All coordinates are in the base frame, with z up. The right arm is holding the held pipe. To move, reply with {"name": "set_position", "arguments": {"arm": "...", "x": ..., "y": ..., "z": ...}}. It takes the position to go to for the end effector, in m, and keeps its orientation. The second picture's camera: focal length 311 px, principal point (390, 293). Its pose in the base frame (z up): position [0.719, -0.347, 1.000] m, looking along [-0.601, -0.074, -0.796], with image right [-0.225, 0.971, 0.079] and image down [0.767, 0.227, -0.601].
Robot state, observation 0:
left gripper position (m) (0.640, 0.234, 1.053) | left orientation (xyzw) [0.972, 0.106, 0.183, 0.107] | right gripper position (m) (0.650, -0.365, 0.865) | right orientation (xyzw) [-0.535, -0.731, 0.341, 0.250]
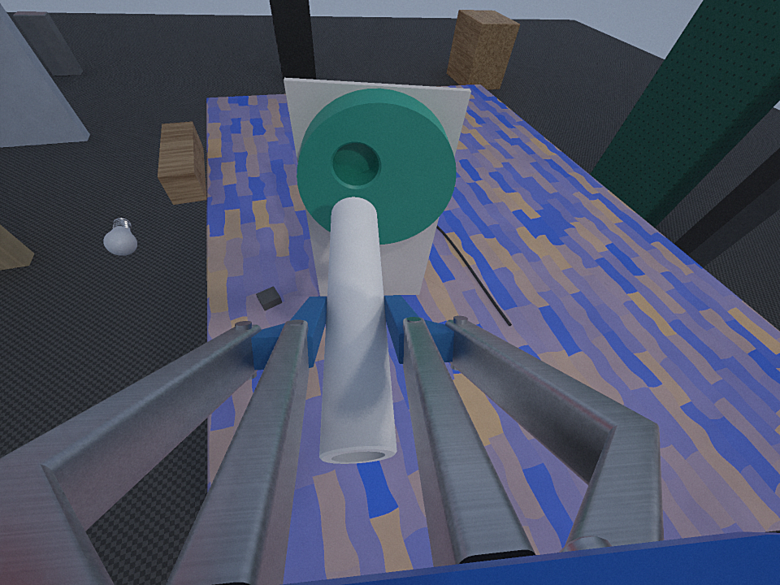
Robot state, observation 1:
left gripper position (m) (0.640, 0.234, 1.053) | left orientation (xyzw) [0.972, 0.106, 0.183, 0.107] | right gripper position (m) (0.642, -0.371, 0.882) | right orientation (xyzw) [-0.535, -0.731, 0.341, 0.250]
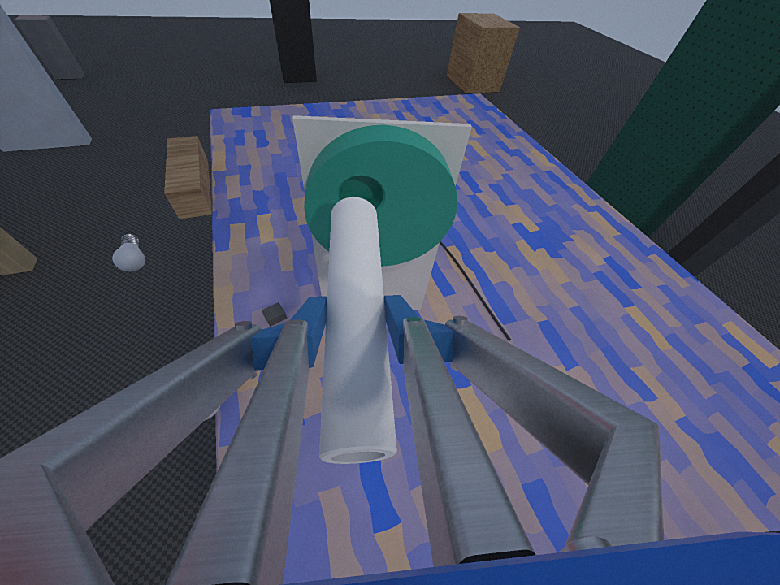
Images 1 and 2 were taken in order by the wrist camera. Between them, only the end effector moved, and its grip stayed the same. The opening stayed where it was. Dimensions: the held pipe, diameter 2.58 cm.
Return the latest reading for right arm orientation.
[-0.535, -0.731, 0.341, 0.250]
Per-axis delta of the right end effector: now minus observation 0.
(-0.008, -0.006, 0.017)
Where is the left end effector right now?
(0.640, 0.234, 1.053)
